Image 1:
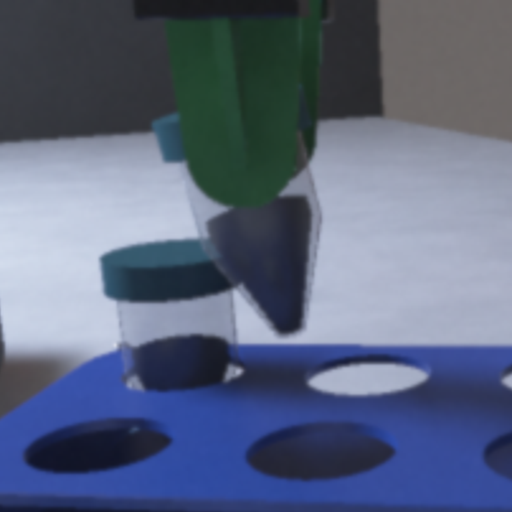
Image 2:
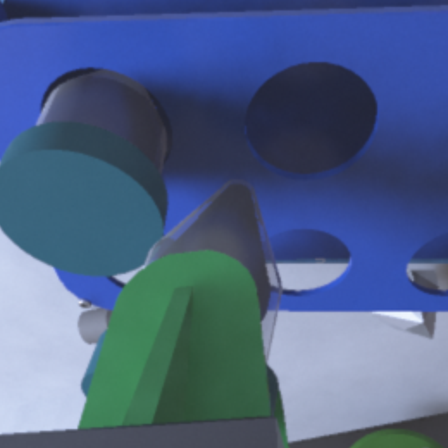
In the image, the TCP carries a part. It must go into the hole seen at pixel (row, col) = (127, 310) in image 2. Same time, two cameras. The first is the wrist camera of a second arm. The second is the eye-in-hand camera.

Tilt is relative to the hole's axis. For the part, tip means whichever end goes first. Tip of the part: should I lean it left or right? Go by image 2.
Left.
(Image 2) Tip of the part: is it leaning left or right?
Right.
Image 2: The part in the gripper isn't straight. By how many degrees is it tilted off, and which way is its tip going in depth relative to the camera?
4°, tip toward the camera
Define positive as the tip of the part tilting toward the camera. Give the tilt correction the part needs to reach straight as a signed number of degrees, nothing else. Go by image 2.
-4
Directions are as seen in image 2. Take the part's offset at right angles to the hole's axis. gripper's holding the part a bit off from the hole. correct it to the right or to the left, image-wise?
to the right
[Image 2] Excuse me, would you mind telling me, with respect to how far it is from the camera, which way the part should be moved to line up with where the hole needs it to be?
Nearer the camera
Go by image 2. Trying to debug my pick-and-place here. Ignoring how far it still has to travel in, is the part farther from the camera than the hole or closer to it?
Farther
